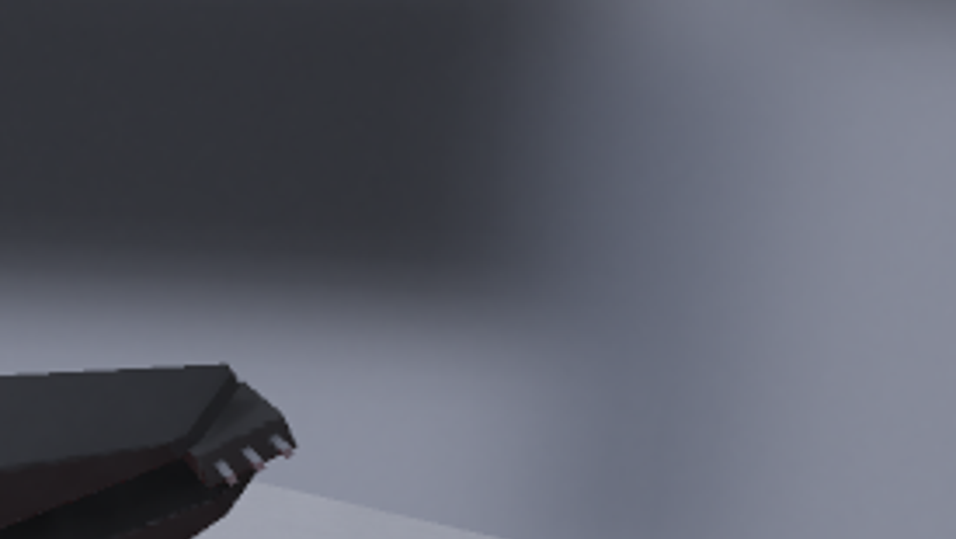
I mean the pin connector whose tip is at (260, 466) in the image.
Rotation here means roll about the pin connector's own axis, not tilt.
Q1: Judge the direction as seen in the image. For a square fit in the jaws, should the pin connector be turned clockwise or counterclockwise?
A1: Counterclockwise
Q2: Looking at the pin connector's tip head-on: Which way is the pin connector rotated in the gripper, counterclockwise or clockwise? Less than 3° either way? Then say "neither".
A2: Clockwise
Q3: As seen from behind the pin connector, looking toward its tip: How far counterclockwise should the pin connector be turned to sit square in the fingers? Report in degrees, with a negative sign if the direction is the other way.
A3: -14
